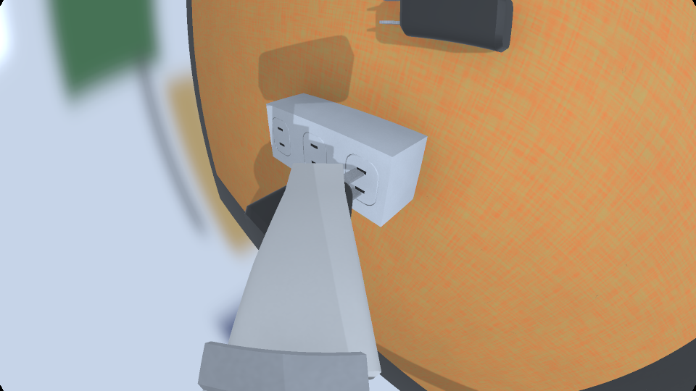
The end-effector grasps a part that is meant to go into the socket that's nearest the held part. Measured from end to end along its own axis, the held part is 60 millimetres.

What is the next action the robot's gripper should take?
Shift the part 1 mm away from the camera. Then guide it straight in.
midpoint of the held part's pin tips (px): x=358, y=181
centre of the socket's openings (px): x=360, y=180
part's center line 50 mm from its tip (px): x=279, y=229
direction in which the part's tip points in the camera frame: [0.69, -0.43, 0.58]
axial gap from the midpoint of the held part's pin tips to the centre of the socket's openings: 3 mm
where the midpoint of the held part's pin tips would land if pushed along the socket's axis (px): x=361, y=179
